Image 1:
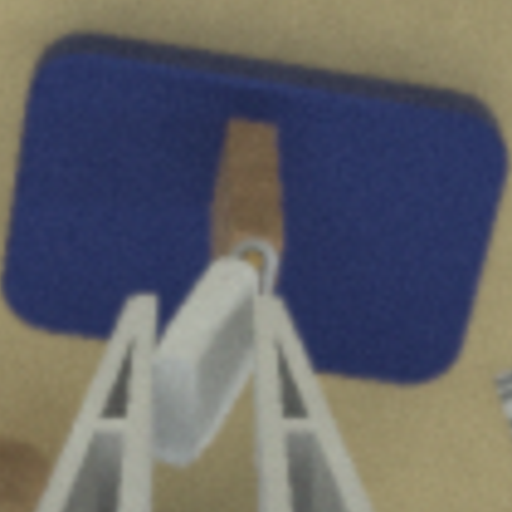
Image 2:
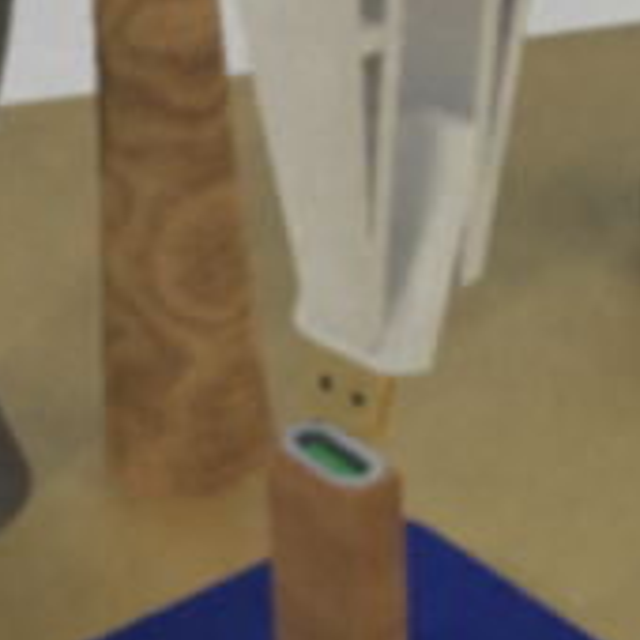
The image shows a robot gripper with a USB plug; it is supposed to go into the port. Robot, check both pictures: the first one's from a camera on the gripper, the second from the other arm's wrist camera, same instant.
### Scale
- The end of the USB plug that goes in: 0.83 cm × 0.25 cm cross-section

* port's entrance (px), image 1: (248, 284)
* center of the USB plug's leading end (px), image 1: (252, 285)
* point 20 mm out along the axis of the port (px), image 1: (252, 381)
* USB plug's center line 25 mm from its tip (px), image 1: (182, 395)
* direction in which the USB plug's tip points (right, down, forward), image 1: [0.29, -0.33, 0.90]
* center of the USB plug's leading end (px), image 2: (343, 425)
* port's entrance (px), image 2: (332, 453)
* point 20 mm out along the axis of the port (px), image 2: (322, 246)
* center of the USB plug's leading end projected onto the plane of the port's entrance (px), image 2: (345, 463)
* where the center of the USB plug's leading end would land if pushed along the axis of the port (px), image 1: (252, 269)
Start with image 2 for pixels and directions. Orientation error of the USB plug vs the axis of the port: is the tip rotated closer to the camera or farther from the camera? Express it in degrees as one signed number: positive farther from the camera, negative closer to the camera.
-10
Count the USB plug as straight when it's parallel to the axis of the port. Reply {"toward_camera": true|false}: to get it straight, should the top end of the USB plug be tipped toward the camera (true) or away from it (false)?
{"toward_camera": true}
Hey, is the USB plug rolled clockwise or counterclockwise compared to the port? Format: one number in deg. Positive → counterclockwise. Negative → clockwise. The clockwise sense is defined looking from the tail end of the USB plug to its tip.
10
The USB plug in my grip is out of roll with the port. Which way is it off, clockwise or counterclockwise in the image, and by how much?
Counterclockwise, by 10°.
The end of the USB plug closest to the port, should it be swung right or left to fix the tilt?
It should be swung right.
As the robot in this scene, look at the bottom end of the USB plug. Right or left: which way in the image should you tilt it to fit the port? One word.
right
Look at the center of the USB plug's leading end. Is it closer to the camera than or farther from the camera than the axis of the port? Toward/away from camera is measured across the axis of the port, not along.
closer
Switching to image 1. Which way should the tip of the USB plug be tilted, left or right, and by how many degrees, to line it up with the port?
Left, 17 degrees
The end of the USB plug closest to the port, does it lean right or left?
It leans right.
